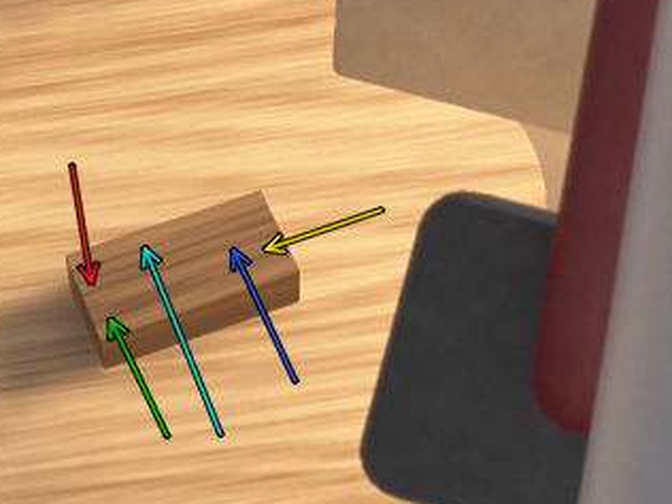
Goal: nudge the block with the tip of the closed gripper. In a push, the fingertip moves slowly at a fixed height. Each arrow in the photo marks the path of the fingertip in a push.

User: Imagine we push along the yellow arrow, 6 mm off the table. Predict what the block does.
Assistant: It slides along with almost no turn.
